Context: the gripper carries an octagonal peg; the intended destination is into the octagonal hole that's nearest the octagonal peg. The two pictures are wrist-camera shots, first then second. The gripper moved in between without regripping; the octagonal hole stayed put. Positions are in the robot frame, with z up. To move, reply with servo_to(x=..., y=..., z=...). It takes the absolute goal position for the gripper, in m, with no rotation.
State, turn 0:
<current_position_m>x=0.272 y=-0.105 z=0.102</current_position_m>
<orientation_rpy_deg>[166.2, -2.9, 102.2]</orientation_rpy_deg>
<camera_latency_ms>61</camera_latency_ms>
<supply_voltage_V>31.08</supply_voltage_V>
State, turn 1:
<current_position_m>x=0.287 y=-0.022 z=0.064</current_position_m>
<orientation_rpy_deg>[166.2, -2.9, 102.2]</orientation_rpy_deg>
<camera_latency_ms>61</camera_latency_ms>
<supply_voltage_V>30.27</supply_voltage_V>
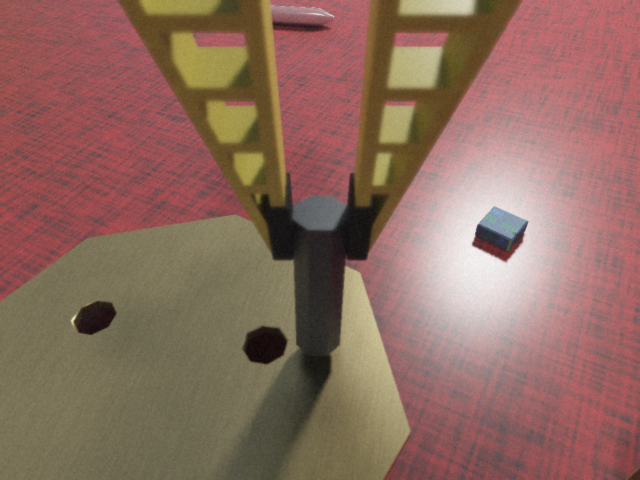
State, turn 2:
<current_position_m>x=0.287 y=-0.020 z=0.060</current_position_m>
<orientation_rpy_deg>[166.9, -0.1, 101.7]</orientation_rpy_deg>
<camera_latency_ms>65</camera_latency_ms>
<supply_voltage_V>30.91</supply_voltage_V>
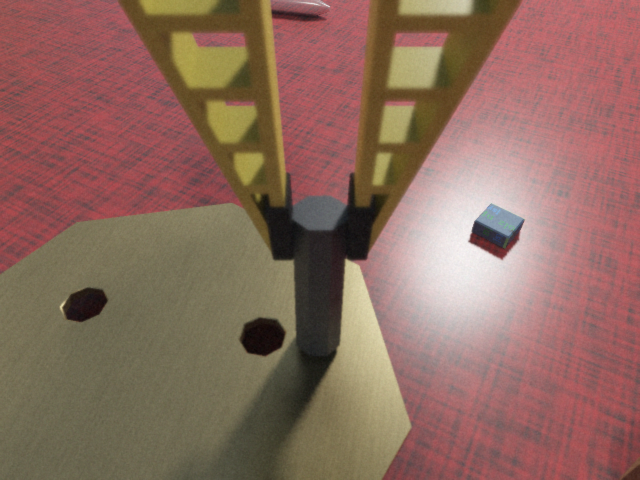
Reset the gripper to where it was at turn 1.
servo_to(x=0.287, y=-0.022, z=0.064)

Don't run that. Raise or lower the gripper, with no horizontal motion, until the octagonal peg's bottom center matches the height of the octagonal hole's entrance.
servo_to(x=0.287, y=-0.020, z=0.058)

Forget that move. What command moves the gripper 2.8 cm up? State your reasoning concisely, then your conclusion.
Now at x=0.287 y=-0.020 z=0.060
Move by x=0.000 y=0.000 z=0.028
x: 0.287 + 0.000 = 0.287
y: -0.020 + 0.000 = -0.020
z: 0.060 + 0.028 = 0.088
Final answer: servo_to(x=0.287, y=-0.020, z=0.088)
